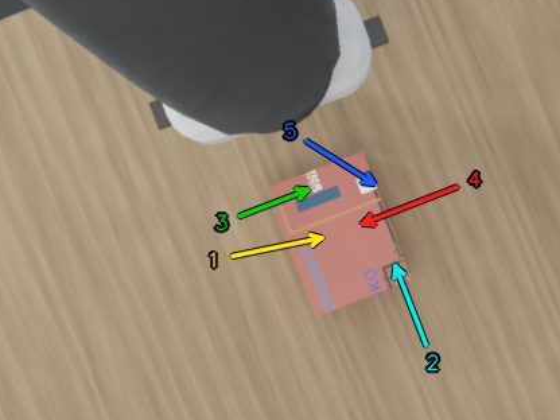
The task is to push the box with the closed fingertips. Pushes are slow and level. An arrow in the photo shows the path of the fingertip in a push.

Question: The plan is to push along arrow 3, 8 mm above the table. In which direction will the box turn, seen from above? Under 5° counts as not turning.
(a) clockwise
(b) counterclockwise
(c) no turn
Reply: a
